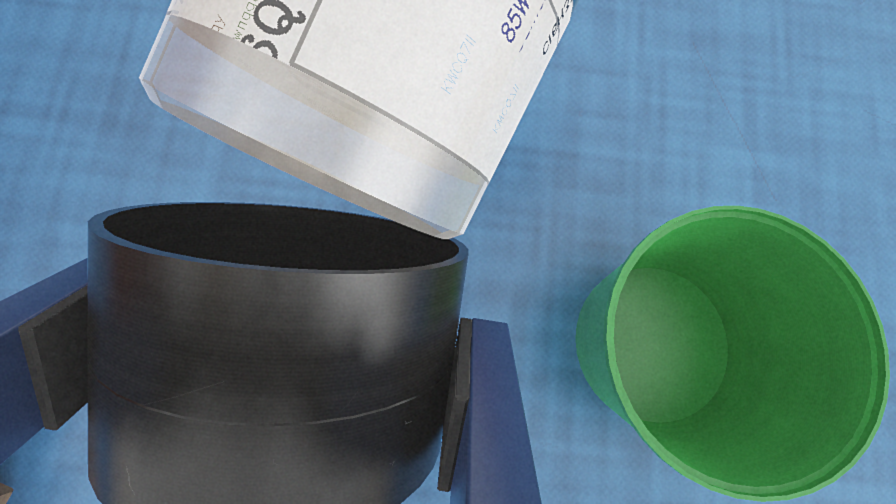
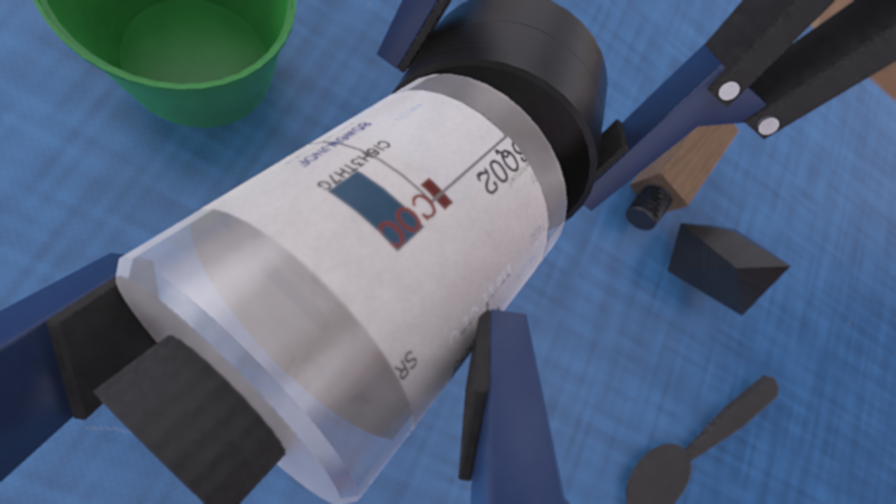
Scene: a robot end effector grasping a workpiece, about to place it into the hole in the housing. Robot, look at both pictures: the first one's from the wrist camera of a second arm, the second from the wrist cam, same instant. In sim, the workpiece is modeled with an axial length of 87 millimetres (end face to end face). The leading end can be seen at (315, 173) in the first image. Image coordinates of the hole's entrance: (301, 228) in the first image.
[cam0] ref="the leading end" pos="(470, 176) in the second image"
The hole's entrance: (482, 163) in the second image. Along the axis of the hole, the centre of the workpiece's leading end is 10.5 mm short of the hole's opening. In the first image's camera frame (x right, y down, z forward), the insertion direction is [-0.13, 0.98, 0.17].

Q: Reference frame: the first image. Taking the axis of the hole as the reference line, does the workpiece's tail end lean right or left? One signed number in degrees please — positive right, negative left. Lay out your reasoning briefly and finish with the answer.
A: Leading end at (315, 173)
20 mm back along its center line: (364, 67)
If it were straight, that would be at (325, 52)
The difference has a component of 40.8 px right
At about 6.16 px/mm, that's 40.8 / 6.16 = 6.6 mm
Its tail end leans asin(6.6 / 20) = 19° that way, so its leading end points left
Final answer: 19
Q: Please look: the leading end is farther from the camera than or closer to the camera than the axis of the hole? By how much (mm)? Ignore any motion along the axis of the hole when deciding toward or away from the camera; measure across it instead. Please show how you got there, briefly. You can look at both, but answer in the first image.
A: The first image: leading end at (315, 173), hole at (301, 228)
The second image: leading end at (470, 176), hole at (482, 163)
Let g be the gap along the axis, d the offset away from the first image's camera, and s the offset to the right in the first image
s ≈ 1.6 mm
In the first image it looks 9.7 mm out along the axis: 0.98 g + 0.17 d = 9.7
In the second image it looks 4.2 mm out along the axis: 0.66 g + 0.75 d - 0.01 s = 4.2
Solving: g = 10.5 mm, d = -3.6 mm
Final answer: closer, 3.6 mm
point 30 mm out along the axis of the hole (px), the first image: (315, 57)
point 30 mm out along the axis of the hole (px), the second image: (453, 241)
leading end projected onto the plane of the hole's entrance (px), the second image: (480, 152)
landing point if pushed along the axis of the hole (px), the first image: (310, 232)
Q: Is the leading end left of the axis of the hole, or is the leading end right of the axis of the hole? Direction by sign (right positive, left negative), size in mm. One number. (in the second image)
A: -1.6
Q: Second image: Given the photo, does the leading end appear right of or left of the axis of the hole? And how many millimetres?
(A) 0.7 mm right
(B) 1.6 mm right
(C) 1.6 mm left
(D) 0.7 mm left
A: C
